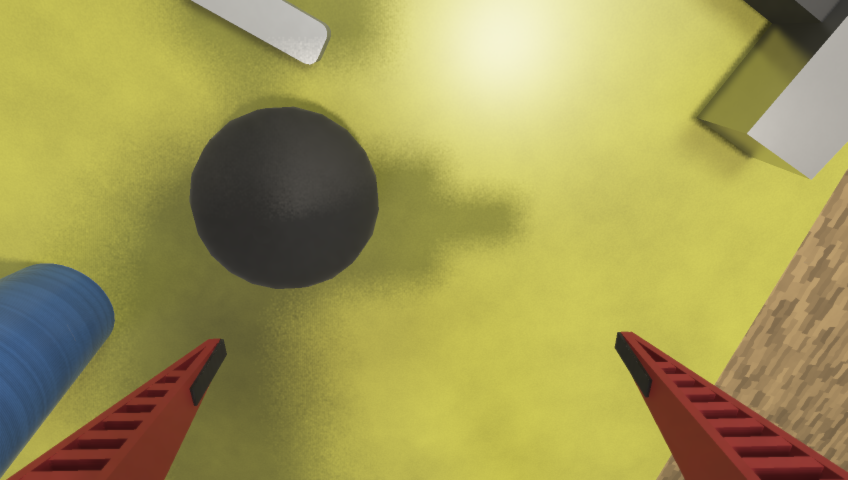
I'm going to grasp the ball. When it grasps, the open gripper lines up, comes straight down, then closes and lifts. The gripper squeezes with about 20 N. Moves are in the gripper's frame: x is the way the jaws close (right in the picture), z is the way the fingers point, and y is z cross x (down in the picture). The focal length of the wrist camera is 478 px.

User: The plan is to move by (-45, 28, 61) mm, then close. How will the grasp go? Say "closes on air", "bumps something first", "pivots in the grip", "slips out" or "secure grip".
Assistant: closes on air

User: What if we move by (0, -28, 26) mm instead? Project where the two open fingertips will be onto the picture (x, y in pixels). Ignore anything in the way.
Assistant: (242, 198) and (594, 193)

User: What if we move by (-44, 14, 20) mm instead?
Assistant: (105, 345) and (429, 339)

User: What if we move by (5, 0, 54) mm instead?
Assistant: (299, 250) and (571, 245)

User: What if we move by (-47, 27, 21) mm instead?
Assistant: (110, 380) and (420, 375)
